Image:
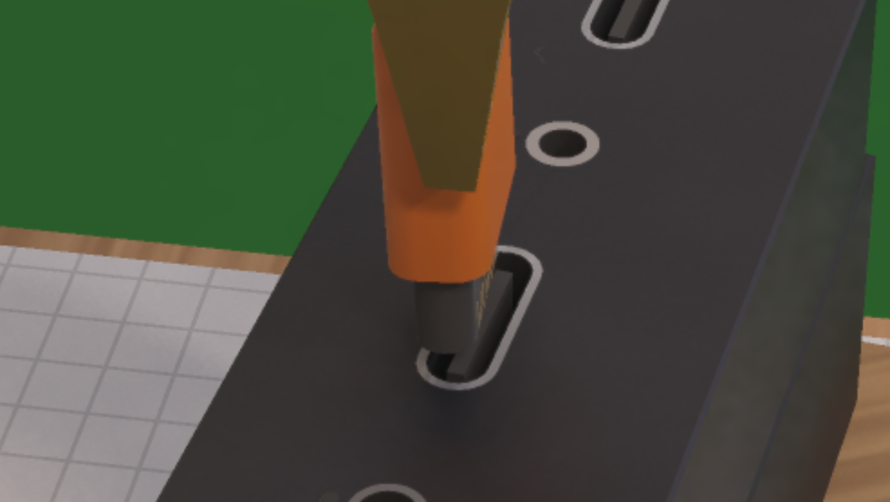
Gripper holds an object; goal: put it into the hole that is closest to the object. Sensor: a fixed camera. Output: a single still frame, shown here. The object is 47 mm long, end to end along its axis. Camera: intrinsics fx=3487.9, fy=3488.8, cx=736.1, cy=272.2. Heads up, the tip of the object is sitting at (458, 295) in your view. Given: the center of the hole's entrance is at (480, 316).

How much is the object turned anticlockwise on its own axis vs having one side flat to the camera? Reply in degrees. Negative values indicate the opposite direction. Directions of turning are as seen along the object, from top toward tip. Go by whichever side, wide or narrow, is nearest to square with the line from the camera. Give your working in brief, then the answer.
Across its tip, its midline runs from (428, 294) to (487, 296)
Square to the camera, that would run from (428, 297) to (487, 293)
So it's rolled about 10° clockwise
Answer: -10
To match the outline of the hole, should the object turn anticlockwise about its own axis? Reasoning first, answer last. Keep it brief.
Across its tip, its midline runs from (428, 294) to (487, 296)
Matched to the hole, that would run from (429, 291) to (486, 299)
So it's rolled about 9° anticlockwise
Answer: No
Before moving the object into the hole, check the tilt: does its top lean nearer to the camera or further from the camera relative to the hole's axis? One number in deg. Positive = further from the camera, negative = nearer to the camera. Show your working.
If it were straight, the object would be seen about 50° from end-on
It's seen about 56° from end-on
Its top leans 56 - 50 = 6° further from the camera, so its tip points nearer to the camera
Answer: +6
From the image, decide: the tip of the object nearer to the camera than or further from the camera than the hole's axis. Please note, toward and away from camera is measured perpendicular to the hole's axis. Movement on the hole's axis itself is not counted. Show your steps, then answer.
Tip at (458, 295), hole at (480, 316)
Gap along the axis ≈ 2.5 mm
Pushed straight in, it lands at (458, 312)
Its miss has a component of 4.5 px further from the camera
Scale that way ≈ 5.57 px/mm
Offset = 4.5 / 5.57 = 0.8 mm
Answer: Further
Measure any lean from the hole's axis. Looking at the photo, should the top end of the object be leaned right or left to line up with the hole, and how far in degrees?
Right, 2°
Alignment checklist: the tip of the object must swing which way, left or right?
left
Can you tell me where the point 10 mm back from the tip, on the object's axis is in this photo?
(453, 222)
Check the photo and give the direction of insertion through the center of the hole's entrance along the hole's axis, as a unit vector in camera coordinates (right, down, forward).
[-0.04, 0.77, 0.63]
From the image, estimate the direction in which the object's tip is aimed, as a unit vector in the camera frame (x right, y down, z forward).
[0.00, 0.83, 0.56]
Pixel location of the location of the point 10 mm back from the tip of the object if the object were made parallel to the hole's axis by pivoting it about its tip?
(457, 227)
